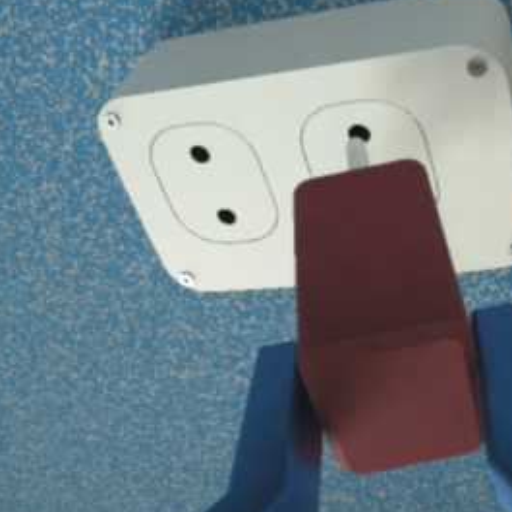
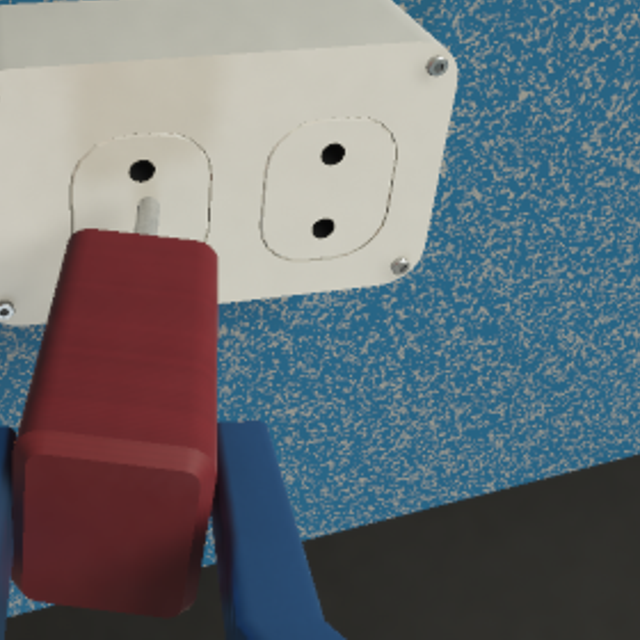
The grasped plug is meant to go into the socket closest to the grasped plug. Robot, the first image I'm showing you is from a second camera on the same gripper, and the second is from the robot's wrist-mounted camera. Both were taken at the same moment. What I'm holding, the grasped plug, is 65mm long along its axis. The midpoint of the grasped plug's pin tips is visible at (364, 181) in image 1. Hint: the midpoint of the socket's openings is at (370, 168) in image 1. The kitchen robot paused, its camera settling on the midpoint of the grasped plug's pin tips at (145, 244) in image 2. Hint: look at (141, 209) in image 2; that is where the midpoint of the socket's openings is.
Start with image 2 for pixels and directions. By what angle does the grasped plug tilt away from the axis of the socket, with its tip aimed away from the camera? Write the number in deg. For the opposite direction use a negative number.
5
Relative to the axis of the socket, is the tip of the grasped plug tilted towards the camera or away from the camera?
Away
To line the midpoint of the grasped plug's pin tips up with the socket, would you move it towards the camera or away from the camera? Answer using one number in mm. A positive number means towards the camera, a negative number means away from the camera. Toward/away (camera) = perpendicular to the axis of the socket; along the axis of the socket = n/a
2.2
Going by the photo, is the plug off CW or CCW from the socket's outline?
It's off 4° CW.
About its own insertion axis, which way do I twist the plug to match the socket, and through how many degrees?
Counterclockwise, through 4 degrees.
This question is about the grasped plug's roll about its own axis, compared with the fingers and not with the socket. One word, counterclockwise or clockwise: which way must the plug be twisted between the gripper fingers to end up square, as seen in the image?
counterclockwise
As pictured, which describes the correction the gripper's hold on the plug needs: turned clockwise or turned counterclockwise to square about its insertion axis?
It needs to be turned counterclockwise.
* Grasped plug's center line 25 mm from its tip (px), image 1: (375, 253)
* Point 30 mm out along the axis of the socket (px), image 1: (346, 254)
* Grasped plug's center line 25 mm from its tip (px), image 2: (134, 330)
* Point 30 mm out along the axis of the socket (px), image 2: (170, 308)
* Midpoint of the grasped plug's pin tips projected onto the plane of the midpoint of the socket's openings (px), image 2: (138, 219)
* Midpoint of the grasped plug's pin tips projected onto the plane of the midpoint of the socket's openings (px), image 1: (370, 159)
